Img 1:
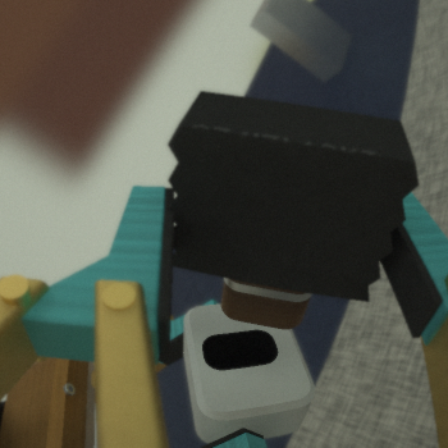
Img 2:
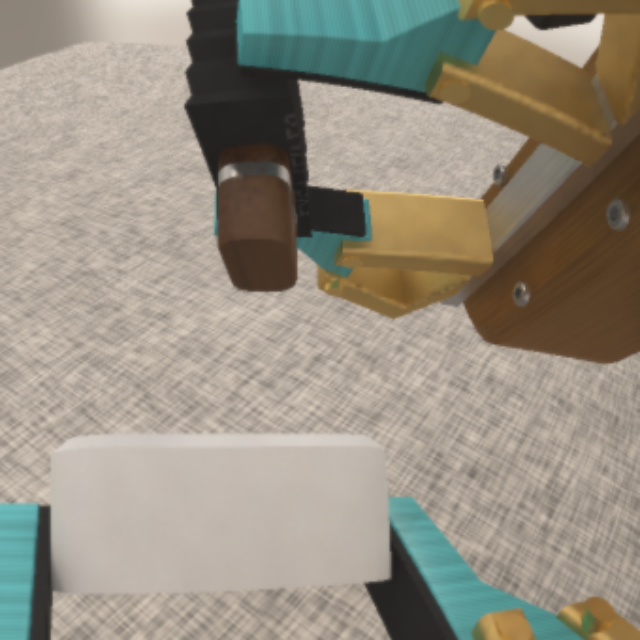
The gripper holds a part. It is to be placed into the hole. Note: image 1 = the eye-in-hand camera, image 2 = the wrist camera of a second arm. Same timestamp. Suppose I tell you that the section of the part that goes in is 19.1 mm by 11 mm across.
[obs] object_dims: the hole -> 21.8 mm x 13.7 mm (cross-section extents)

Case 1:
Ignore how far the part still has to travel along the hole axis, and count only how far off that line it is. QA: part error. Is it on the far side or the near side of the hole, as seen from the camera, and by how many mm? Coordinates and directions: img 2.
Far side, 3 mm
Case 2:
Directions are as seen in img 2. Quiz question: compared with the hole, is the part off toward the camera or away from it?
Away from it
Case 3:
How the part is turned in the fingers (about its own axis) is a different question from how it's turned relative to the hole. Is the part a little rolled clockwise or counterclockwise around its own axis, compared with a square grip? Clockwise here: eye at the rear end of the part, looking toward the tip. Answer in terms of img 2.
clockwise
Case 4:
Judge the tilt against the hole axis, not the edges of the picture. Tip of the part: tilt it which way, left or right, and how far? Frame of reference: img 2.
6° to the right
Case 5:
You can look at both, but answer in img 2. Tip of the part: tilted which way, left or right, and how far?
6° to the left
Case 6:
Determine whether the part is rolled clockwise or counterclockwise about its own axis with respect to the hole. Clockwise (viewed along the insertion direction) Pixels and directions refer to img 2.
clockwise
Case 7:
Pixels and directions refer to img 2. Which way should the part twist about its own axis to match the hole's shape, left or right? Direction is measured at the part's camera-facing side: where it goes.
right
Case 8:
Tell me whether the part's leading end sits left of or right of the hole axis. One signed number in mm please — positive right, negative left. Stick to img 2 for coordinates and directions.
+9
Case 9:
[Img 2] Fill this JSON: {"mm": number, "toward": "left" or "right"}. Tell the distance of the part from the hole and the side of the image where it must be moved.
{"mm": 9, "toward": "left"}
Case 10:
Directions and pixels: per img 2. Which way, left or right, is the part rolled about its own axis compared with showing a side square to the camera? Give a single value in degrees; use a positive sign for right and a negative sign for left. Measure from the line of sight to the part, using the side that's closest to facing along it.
-8
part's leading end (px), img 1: [262, 307]
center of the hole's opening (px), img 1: [240, 349]
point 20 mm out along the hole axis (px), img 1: [247, 302]
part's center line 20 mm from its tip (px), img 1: [276, 246]
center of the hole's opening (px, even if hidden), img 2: [208, 451]
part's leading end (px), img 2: [259, 267]
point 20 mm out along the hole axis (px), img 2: [201, 314]
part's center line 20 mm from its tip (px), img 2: [258, 162]
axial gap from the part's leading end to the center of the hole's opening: 28 mm
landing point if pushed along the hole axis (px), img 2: [274, 451]
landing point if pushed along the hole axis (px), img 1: [249, 375]
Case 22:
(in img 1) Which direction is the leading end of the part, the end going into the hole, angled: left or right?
left
